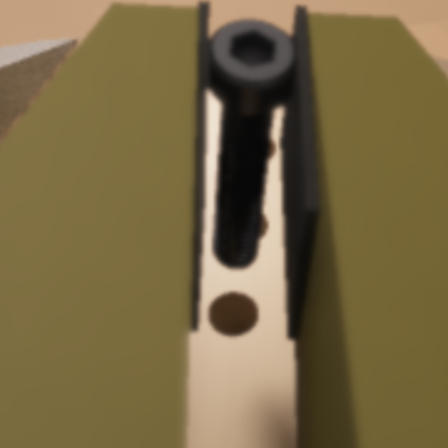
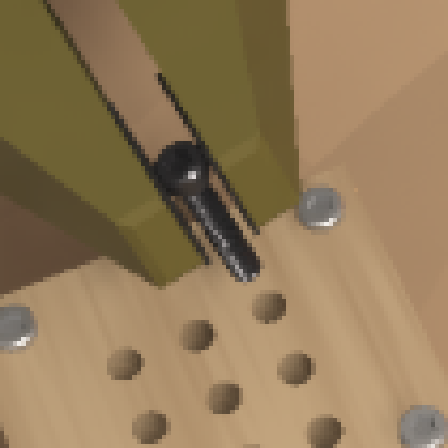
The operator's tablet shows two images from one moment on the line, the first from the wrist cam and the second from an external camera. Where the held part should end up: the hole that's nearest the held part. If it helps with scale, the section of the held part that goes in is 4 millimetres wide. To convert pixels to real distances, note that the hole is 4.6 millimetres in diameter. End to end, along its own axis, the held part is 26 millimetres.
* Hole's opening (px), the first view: [233, 313]
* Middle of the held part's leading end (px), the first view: [235, 250]
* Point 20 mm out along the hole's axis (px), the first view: [198, 159]
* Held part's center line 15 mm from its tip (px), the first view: [244, 142]
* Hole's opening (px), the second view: [268, 307]
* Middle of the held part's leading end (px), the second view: [247, 269]
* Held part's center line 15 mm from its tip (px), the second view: [207, 207]
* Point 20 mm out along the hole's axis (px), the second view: [251, 226]
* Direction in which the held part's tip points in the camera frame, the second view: [0.23, 0.58, 0.78]
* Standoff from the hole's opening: 9.7 mm
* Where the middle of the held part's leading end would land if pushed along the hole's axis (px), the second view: [255, 307]
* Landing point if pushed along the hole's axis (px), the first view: [250, 321]
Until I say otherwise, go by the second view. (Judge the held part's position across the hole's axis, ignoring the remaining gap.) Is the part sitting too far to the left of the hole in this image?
Yes
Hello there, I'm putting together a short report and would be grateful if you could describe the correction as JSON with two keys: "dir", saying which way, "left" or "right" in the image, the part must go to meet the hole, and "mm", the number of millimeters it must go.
{"dir": "right", "mm": 1.6}
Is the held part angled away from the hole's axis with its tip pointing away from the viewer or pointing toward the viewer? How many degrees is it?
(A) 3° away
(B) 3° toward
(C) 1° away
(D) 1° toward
B
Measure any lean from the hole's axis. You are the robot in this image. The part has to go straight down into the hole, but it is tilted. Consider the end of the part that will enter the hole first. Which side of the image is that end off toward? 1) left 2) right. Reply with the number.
2
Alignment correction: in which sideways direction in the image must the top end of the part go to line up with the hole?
Right
